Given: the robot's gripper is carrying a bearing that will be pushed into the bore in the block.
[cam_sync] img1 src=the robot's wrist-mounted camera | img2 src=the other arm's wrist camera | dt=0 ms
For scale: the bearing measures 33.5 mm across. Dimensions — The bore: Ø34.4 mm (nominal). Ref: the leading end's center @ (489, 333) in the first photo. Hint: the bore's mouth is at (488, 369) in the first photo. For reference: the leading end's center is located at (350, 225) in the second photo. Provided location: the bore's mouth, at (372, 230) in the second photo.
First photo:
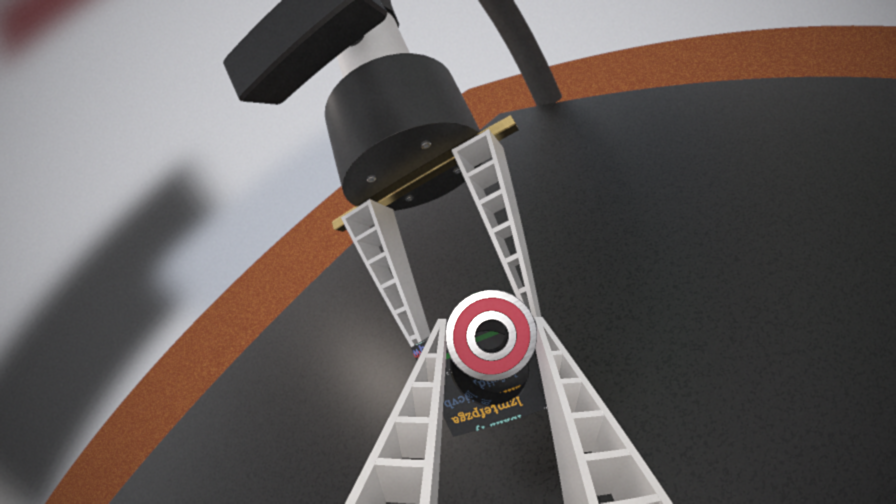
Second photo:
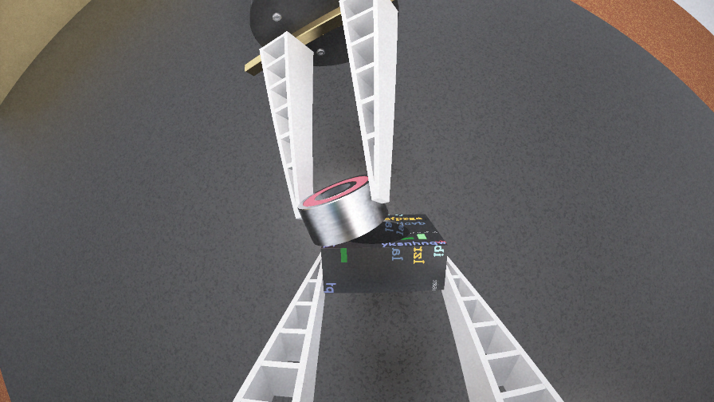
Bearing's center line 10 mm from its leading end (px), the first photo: (490, 335)
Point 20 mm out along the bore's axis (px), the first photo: (475, 386)
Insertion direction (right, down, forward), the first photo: [0.34, -0.04, 0.94]
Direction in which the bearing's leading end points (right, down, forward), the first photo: [0.05, 0.15, 0.99]
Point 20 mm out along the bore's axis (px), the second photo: (372, 187)
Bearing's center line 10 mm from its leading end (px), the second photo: (340, 203)
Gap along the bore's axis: 7.6 mm
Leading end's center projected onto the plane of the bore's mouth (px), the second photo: (350, 242)
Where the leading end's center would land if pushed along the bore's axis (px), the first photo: (493, 329)
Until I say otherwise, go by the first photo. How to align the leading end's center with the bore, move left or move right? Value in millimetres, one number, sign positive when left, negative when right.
1.9
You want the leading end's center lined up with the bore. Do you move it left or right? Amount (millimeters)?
1.9 mm left
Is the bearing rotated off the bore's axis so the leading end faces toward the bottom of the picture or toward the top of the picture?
Down
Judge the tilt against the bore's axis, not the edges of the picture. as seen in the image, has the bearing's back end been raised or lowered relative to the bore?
it's been raised.
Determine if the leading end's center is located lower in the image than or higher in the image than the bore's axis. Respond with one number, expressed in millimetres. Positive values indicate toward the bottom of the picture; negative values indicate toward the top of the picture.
-18.3
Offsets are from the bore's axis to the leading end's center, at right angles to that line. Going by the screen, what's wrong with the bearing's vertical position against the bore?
It's high
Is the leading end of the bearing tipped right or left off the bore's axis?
Left
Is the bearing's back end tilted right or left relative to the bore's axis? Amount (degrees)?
17° right
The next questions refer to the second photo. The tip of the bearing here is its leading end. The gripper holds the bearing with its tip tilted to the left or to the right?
The tip is tilted to the right.
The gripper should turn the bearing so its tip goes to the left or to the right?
So the tip goes to the left.
